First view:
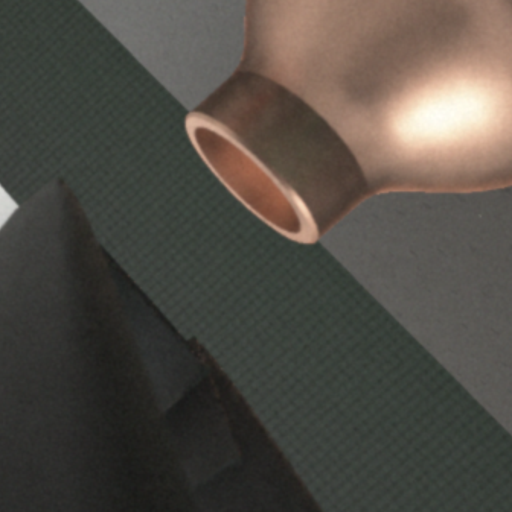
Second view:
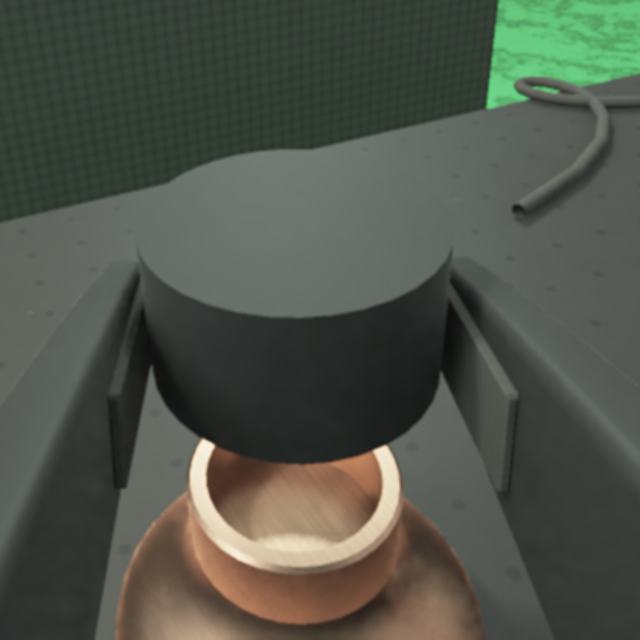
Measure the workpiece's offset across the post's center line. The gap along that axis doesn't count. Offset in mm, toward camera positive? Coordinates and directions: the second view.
7.3 mm
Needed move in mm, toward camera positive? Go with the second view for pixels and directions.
-7.3 mm
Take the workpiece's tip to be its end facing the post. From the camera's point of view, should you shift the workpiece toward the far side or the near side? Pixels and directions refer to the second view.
The far side
